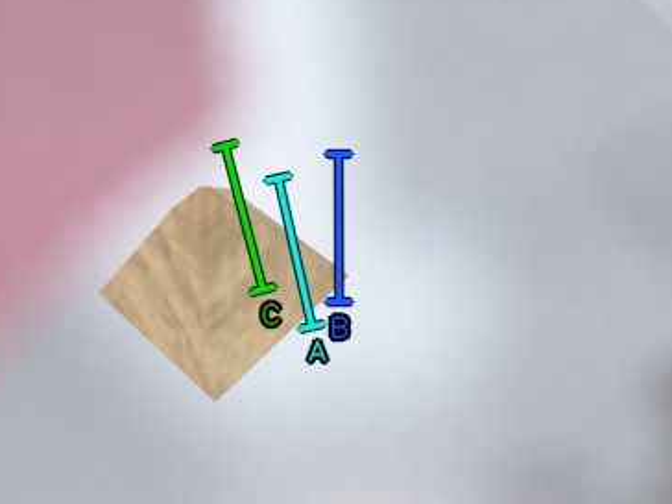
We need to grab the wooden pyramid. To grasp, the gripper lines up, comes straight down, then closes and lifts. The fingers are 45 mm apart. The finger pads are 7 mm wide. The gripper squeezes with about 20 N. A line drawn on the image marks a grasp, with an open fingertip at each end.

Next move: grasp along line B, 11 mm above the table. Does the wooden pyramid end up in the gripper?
No
